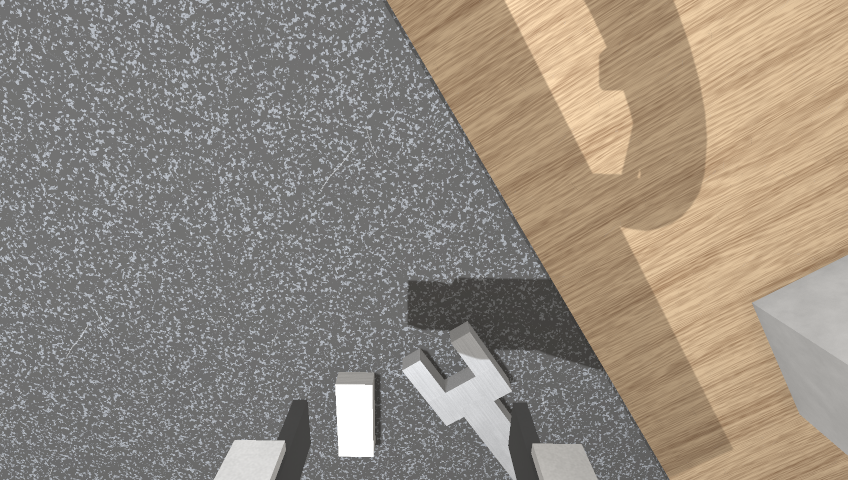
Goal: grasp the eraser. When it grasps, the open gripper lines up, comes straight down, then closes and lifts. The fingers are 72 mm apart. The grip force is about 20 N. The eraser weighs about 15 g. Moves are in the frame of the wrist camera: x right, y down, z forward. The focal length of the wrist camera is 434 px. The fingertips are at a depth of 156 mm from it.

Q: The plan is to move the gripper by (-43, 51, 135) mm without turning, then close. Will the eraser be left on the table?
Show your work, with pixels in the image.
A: Open fingertips: (298, 412) and (406, 413)
Their height above the table: 8 mm
Way in: clear.
The fingers overlap it by 5 mm from their tips.
Width at the pads: 23 mm
Once gripped, the pads press on it head-on.
Weight: about 15 g
Center of mass: (356, 414), 3 mm horizontally from the middle of where it's gripped
The pads can hold that.
Answer: No.
